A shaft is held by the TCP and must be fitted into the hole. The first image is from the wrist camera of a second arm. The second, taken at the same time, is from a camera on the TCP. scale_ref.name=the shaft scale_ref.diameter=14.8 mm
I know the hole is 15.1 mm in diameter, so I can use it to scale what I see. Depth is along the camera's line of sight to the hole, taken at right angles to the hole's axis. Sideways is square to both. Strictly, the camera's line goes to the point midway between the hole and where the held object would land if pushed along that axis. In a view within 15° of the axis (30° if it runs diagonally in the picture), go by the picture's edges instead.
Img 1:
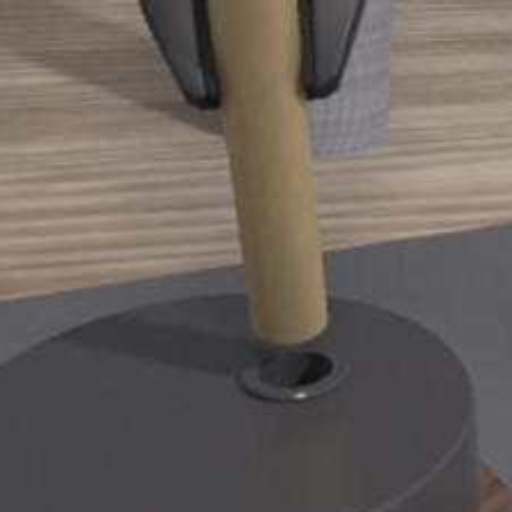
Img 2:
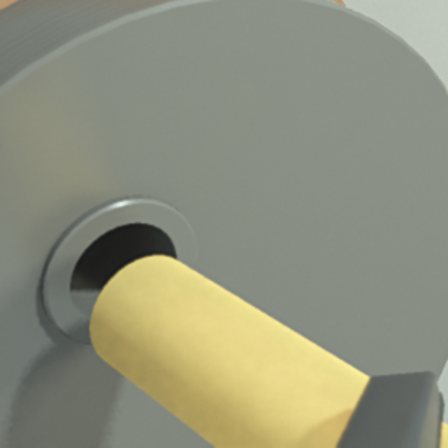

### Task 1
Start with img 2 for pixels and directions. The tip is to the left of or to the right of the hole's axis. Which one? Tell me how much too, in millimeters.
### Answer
Left, 1 mm

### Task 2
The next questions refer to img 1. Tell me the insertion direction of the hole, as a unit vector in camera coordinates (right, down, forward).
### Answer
[0.08, 0.82, 0.57]

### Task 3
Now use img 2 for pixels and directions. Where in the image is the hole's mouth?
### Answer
(125, 273)

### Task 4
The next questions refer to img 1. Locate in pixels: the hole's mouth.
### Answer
(294, 369)

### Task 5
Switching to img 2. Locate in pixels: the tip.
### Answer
(143, 310)

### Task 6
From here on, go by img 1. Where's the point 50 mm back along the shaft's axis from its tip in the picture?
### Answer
(261, 82)

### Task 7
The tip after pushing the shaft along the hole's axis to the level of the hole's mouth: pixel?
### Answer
(295, 365)

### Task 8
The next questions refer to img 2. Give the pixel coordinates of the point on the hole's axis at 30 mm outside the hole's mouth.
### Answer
(224, 382)

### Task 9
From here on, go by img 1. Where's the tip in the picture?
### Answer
(289, 322)

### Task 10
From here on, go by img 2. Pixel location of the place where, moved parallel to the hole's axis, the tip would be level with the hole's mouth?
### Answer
(115, 279)

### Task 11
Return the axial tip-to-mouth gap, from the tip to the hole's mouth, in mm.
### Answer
10 mm

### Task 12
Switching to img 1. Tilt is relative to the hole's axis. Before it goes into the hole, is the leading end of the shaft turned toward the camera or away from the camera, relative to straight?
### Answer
away
